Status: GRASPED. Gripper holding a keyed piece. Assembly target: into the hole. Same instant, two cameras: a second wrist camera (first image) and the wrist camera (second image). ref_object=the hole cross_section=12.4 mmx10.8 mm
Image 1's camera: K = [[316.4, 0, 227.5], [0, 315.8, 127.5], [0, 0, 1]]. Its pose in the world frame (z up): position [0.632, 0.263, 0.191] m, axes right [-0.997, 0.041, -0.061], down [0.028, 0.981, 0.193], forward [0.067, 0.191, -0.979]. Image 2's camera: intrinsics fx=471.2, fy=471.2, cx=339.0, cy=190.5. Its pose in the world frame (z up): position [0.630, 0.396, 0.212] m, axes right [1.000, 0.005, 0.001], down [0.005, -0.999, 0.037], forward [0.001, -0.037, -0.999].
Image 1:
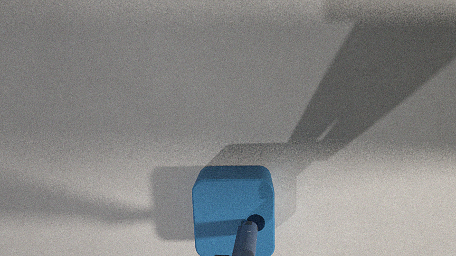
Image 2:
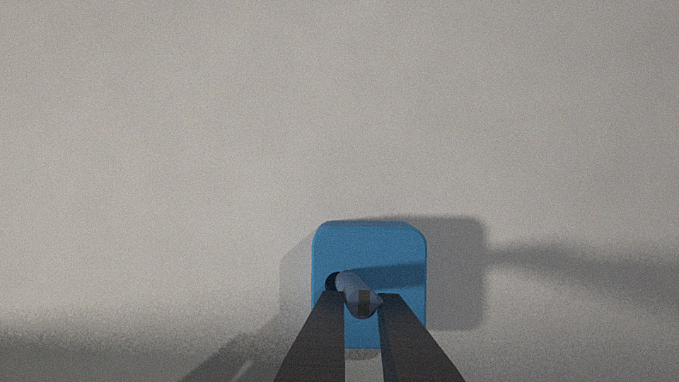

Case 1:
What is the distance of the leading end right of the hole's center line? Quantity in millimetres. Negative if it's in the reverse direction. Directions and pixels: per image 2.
3.5
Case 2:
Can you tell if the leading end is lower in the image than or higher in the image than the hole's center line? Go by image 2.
Higher
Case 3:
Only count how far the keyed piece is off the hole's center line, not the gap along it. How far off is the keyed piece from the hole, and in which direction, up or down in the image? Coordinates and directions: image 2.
1.8 mm up
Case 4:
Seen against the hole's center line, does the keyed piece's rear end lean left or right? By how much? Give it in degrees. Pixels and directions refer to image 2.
Right, 6°
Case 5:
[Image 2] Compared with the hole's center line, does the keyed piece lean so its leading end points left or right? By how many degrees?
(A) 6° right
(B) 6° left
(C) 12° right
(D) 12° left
B
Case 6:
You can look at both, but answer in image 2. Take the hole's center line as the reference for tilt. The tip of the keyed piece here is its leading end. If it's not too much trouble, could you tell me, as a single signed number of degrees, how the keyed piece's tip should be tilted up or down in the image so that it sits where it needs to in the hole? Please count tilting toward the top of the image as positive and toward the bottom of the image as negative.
+4°
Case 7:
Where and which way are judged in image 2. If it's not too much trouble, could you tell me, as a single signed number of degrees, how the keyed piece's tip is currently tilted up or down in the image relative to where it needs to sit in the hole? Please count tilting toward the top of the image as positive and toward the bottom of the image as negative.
-4°
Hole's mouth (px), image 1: [255, 223]
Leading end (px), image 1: [249, 228]
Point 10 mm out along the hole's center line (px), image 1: [256, 232]
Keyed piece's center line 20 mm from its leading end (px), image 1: [245, 251]
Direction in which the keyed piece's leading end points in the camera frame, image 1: [0.16, -0.26, 0.95]
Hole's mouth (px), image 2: [338, 285]
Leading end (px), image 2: [346, 282]
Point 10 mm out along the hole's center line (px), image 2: [338, 291]
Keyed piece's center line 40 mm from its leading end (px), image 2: [361, 302]
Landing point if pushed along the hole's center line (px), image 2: [346, 280]
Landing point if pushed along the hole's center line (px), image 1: [249, 226]
